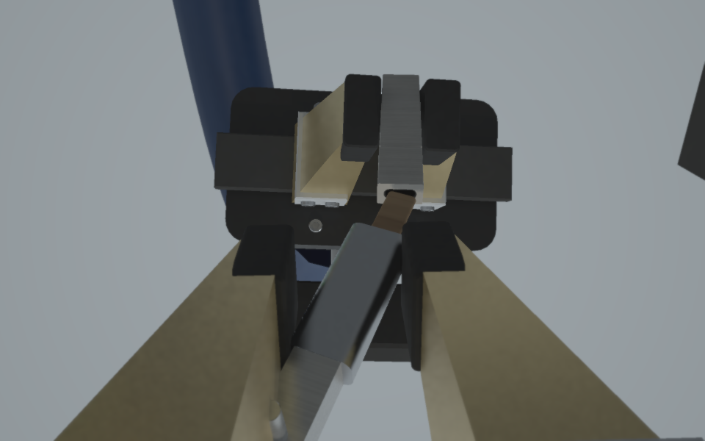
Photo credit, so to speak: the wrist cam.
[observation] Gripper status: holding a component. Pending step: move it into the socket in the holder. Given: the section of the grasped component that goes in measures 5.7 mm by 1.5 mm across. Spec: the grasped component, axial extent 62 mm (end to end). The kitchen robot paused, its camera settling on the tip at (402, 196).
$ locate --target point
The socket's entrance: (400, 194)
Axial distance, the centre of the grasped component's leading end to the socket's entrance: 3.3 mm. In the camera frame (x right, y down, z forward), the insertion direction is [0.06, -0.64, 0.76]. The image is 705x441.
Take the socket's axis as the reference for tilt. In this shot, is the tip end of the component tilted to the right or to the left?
It's tilted to the right.
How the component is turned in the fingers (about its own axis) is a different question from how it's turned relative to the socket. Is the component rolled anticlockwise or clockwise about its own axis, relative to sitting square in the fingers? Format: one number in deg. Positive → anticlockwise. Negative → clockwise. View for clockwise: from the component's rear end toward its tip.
2
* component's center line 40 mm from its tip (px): (316, 371)
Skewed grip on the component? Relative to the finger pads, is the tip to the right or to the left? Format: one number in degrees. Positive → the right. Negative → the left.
24
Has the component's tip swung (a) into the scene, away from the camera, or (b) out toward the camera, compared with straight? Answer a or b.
b
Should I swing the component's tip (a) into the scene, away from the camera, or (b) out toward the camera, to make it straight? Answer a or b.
a
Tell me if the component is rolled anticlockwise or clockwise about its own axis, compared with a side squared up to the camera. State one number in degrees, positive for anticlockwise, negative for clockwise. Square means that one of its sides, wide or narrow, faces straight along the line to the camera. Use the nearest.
17
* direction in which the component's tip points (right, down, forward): [0.38, -0.70, 0.61]
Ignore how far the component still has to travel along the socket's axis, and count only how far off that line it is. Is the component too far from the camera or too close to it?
Too close to the camera, by 2.0 mm.
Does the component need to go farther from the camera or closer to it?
Farther from the camera, by 2.0 mm.
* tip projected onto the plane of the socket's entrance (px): (402, 186)
